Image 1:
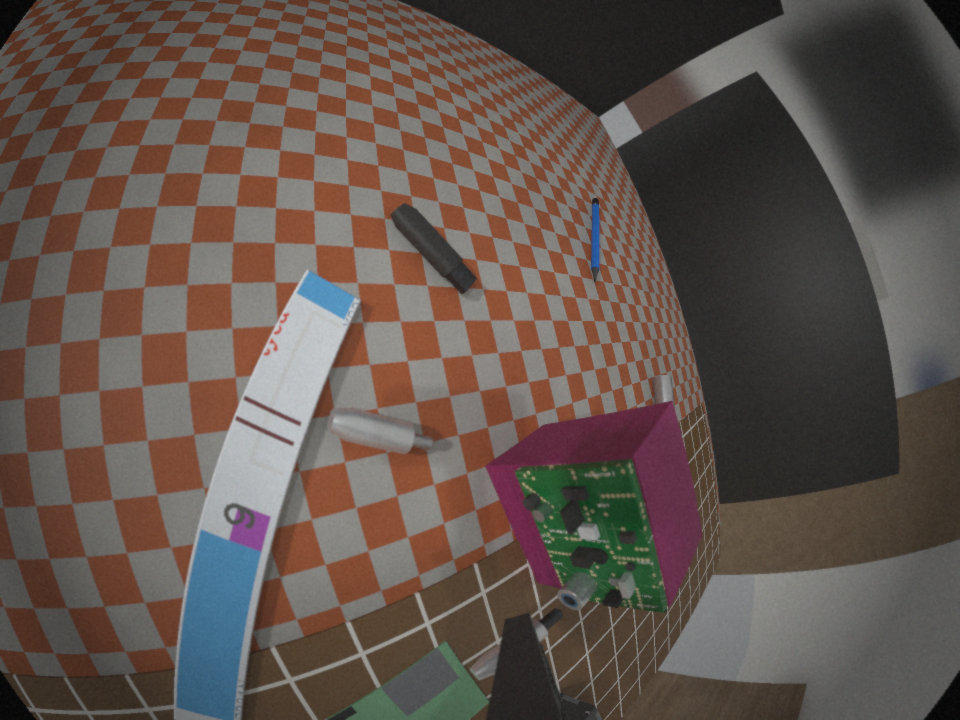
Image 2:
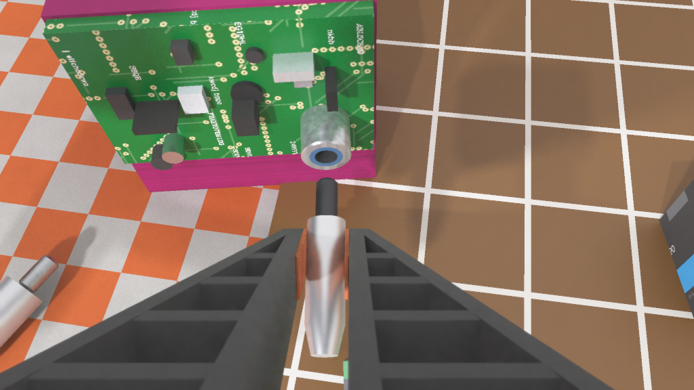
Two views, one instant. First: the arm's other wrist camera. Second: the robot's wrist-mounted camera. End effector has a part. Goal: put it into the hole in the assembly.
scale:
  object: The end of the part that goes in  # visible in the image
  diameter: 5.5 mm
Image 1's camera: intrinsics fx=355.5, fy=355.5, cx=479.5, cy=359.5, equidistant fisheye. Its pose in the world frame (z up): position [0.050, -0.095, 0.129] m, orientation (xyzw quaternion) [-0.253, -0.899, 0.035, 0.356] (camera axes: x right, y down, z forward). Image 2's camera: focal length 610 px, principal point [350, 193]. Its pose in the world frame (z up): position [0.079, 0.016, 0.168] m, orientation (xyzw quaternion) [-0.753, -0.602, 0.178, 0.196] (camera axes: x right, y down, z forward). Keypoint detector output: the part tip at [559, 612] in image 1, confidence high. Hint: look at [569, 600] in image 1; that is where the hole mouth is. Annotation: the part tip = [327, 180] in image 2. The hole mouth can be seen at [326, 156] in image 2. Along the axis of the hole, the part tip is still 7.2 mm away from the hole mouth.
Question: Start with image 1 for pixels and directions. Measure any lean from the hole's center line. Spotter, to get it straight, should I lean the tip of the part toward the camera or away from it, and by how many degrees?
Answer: Away from the camera, 3°

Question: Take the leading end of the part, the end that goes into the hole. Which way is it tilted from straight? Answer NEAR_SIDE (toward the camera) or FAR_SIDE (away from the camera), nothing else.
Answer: NEAR_SIDE

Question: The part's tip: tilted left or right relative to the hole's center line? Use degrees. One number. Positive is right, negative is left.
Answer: 9

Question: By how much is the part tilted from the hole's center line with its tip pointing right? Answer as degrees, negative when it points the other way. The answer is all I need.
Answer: 9

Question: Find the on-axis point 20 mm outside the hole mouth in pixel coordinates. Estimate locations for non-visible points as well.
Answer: [540, 633]

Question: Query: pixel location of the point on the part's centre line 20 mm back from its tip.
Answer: [522, 641]

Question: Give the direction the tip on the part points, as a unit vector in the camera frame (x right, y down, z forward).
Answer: [0.79, -0.27, 0.55]

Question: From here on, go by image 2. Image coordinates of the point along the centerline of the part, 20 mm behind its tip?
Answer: [325, 257]

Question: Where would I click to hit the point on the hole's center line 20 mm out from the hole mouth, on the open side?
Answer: [328, 225]

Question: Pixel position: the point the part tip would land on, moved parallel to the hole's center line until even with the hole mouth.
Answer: [326, 157]

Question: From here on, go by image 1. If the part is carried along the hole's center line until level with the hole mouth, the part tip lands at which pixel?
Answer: [569, 600]

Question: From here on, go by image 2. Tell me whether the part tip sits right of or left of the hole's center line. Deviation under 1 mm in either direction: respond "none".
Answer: none
